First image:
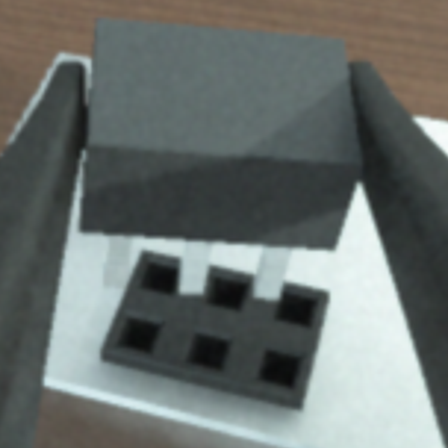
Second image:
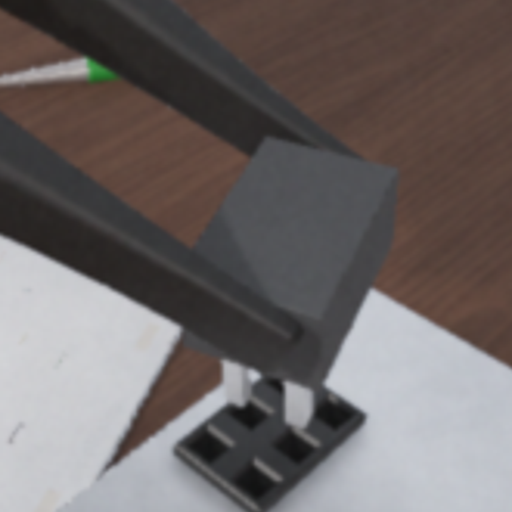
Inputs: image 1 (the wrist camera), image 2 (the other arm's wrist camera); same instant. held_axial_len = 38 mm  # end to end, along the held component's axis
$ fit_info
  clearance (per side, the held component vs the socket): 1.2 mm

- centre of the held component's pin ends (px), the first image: (190, 252)
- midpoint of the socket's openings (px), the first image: (217, 318)
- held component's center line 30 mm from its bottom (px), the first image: (215, 125)
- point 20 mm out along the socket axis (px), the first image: (215, 240)
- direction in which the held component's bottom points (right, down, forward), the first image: [-0.11, 0.75, 0.65]
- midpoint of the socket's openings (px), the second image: (272, 427)
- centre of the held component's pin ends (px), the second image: (292, 360)
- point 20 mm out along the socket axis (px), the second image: (280, 356)
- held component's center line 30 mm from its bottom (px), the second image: (291, 251)
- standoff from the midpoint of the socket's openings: 0.016 m
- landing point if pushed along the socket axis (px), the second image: (285, 416)
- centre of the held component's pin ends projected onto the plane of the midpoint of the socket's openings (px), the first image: (192, 313)
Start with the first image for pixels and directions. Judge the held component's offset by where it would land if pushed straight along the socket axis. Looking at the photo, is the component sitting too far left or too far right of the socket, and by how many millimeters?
Too far left, 4 mm
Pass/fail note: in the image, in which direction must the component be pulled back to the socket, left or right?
Right
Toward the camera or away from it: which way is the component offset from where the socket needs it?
Away
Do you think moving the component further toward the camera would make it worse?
No
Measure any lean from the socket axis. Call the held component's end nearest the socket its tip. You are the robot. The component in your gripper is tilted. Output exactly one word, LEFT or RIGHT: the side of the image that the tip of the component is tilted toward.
LEFT
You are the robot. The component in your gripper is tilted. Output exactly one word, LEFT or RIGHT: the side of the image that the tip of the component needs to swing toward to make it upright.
RIGHT
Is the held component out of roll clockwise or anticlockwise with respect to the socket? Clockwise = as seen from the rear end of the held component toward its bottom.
anticlockwise
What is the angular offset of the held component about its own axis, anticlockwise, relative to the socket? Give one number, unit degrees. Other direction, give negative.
17
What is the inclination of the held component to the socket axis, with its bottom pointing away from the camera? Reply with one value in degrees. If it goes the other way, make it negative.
3
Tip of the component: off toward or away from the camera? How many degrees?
Away, 3°
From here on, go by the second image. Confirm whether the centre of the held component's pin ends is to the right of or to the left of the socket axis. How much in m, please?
right, 0.002 m
